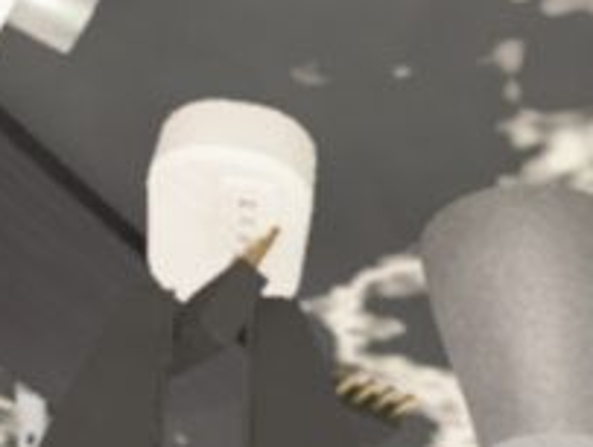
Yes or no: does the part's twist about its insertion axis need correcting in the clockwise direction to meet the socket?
No
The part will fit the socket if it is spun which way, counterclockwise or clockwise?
counterclockwise
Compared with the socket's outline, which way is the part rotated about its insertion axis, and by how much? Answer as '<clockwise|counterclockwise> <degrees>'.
clockwise 26.3
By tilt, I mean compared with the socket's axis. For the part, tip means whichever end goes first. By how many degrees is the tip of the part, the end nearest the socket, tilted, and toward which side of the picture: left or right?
21.2° to the right
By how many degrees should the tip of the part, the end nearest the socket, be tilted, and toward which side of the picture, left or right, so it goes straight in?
21.2° to the left
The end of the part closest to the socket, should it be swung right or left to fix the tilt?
It should be swung left.
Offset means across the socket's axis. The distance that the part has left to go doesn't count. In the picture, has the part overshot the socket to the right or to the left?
It has overshot to the right.
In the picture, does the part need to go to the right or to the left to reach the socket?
It needs to go to the left.
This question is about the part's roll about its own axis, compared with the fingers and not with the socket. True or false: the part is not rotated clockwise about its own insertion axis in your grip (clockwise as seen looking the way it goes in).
False
